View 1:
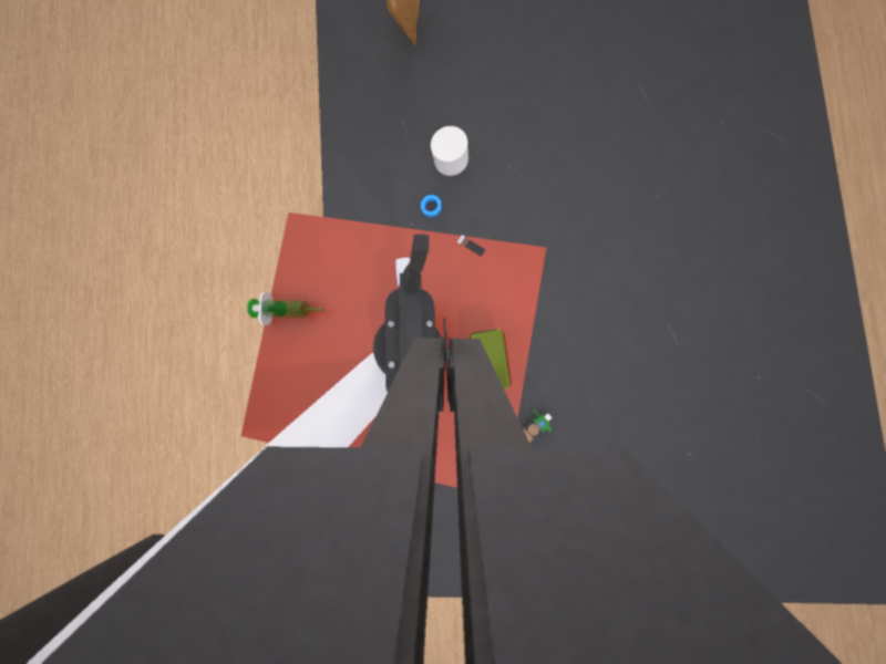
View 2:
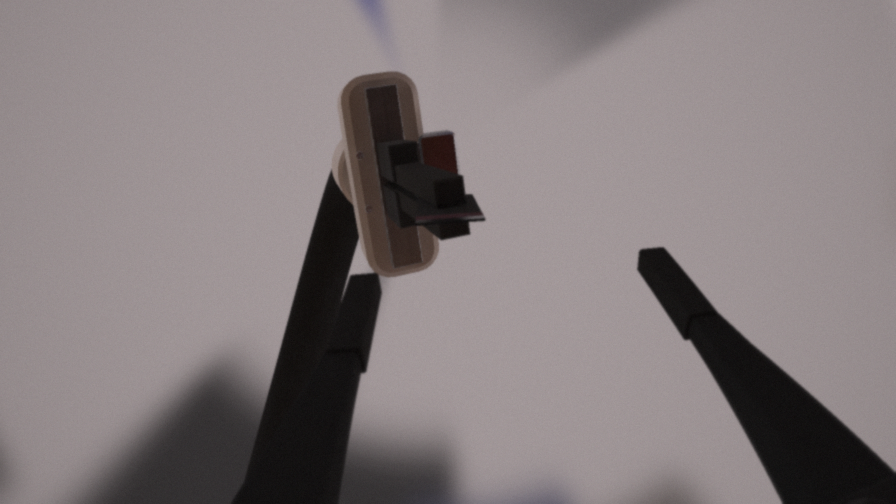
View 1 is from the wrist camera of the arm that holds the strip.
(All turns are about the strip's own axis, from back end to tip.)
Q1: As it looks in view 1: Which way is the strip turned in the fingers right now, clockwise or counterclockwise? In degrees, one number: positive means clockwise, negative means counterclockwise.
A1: -4

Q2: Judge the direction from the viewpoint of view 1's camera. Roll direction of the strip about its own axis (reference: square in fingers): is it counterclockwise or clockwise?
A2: counterclockwise

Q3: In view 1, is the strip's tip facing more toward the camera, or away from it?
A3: away
